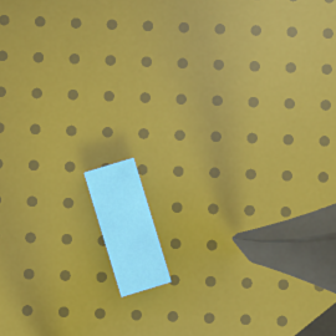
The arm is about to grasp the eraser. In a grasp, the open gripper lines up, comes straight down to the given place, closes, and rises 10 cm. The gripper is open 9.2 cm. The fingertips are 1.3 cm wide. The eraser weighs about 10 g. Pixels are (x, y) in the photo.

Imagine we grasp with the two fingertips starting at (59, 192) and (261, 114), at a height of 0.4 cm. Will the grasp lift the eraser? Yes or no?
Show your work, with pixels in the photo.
Way in: clear.
The fingers overlap it by 0.7 cm from their tips.
They meet a corner or a slope.
That's too steep for friction to hold.
Answer: No
